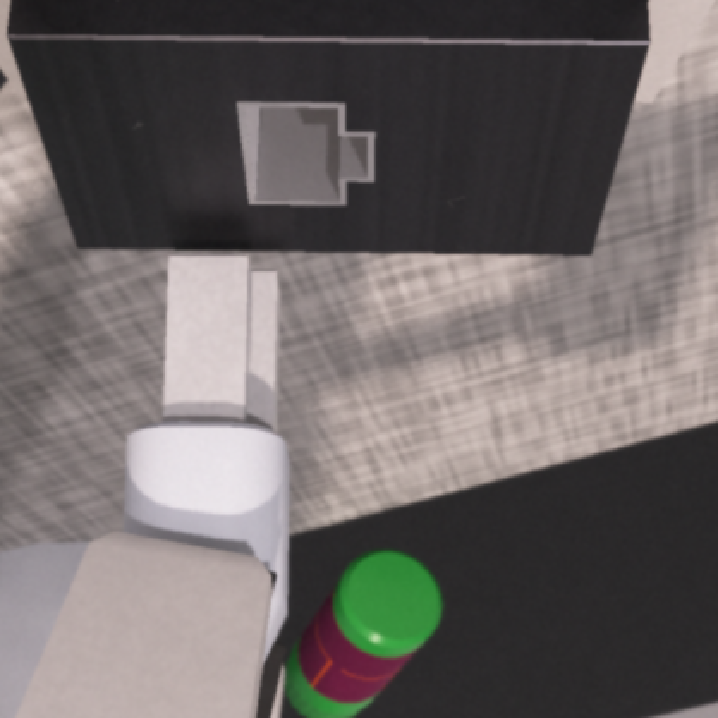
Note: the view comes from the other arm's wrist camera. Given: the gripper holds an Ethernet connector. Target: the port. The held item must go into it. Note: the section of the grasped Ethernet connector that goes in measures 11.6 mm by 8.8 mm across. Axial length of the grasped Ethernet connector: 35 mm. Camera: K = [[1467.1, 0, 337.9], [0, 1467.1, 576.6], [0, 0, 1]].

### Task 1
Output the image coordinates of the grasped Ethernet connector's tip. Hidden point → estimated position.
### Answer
(215, 278)
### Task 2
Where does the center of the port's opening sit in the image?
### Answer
(294, 156)
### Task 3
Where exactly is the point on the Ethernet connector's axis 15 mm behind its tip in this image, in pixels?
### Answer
(210, 445)
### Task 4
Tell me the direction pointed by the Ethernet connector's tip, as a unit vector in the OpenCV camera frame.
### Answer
[0.01, -0.99, 0.17]
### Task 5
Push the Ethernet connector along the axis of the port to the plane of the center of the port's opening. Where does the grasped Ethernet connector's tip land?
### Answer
(216, 267)
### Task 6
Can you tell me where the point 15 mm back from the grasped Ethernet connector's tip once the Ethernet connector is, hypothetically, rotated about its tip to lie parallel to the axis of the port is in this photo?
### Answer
(206, 435)
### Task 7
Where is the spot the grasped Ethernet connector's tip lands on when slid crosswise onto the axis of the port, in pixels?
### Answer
(294, 168)
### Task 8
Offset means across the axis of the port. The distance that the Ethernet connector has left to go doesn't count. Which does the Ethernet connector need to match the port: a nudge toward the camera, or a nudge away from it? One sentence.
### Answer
It needs a nudge toward the camera.
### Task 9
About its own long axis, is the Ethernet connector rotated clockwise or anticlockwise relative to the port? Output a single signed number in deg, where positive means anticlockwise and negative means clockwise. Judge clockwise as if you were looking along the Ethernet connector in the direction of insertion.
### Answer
0
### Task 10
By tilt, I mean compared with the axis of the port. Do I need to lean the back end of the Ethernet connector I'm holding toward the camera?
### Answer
Yes.
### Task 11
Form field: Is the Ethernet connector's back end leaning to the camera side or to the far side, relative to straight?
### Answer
The back end leans 10° to the far side.
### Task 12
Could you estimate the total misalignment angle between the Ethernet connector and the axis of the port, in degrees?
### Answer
10
